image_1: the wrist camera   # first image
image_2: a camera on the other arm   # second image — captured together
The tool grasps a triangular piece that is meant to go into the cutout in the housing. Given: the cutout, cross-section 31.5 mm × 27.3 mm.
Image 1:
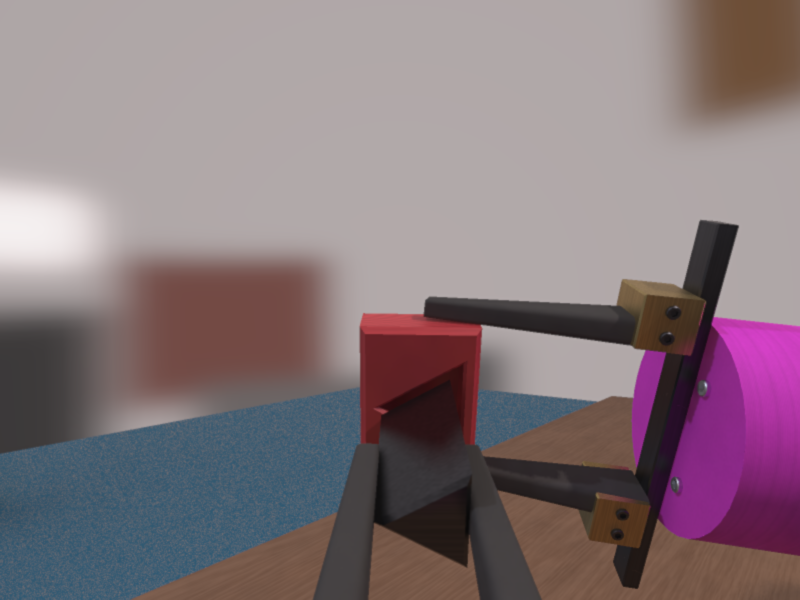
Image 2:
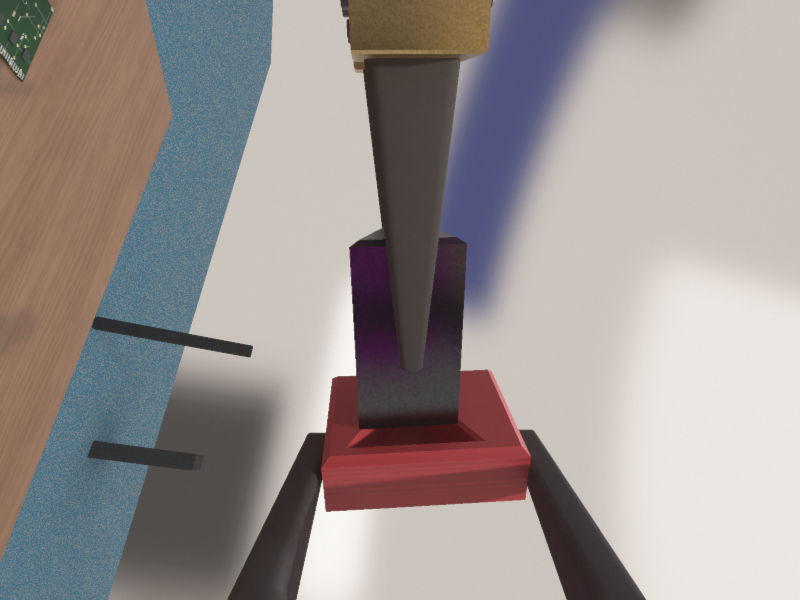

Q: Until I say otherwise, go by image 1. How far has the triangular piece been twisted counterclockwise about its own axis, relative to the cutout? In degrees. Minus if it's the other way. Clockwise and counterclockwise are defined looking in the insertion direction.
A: +1
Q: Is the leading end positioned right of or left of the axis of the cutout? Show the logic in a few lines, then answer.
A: Leading end at [425, 413], cutout at [434, 409]
Gap along the axis ≈ 0.2 mm
Pushed straight in, it lands at [425, 413]
Its miss has a component of 8.5 px left
Scale that way ≈ 3.03 px/mm
Offset = 8.5 / 3.03 = 2.8 mm
Answer: left
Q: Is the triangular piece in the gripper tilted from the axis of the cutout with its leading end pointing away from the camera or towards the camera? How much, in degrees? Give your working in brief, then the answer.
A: If it were straight, the triangular piece would be seen about 29° from end-on
It's seen about 29° from end-on
Its tail end leans 29 - 29 = 0°
Answer: 0 degrees
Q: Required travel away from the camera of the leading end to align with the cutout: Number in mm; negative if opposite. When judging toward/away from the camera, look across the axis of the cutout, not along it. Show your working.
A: Image 1: leading end at [425, 413], cutout at [434, 409]
Image 2: leading end at [406, 412], cutout at [412, 418]
Let g be the gap along the axis, d the offset away from image 1's camera, and s the offset to the right in image 1
s ≈ -2.8 mm
In image 1 it looks 0.9 mm out along the axis: 0.48 g + 0.88 d + 0.02 s = 0.9
In image 2 it looks 1.7 mm out along the axis: 0.79 g - 0.14 d - 0.6 s = 1.7
Solving: g = 0.2 mm, d = 1.0 mm
Answer: -1.0
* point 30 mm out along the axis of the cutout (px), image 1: [441, 464]
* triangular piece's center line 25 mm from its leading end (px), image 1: [430, 458]
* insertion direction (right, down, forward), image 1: [0.00, -0.26, 0.96]
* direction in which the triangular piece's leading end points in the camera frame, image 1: [0.00, -0.26, 0.96]
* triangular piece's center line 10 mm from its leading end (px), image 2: [406, 381]
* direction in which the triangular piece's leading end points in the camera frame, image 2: [0.01, 0.92, 0.40]
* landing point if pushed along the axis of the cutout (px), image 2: [406, 413]
